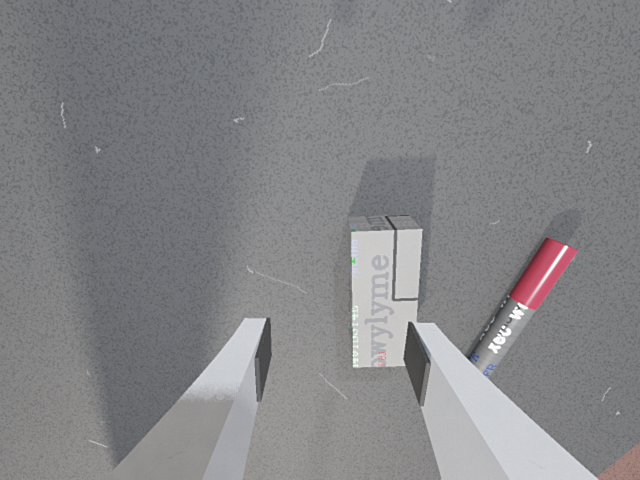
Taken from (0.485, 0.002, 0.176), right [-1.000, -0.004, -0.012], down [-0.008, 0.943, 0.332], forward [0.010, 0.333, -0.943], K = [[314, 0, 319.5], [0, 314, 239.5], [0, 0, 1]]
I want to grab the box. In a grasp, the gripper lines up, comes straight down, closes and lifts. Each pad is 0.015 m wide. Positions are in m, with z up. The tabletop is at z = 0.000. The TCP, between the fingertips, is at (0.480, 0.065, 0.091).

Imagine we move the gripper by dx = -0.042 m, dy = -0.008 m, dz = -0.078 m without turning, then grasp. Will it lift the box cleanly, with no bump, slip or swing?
No.
